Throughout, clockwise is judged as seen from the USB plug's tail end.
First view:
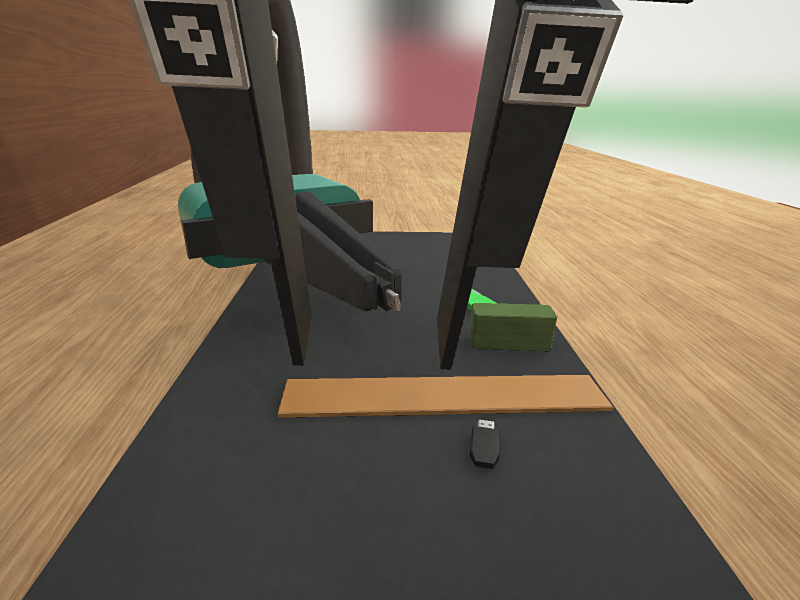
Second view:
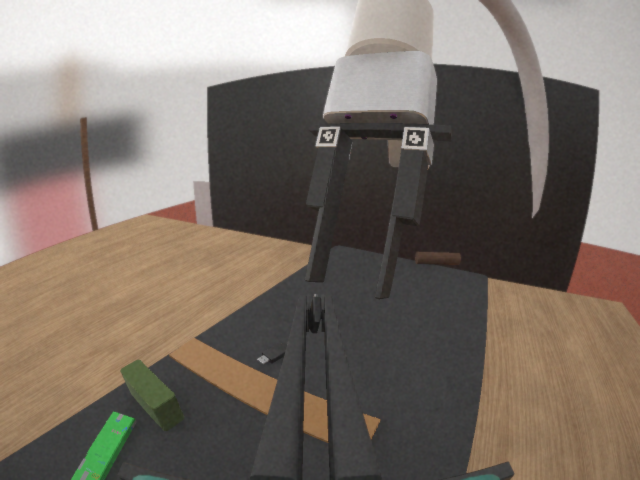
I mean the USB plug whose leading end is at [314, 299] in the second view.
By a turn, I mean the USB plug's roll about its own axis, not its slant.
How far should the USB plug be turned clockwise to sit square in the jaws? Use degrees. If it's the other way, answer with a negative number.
-12
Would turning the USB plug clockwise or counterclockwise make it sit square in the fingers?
Counterclockwise
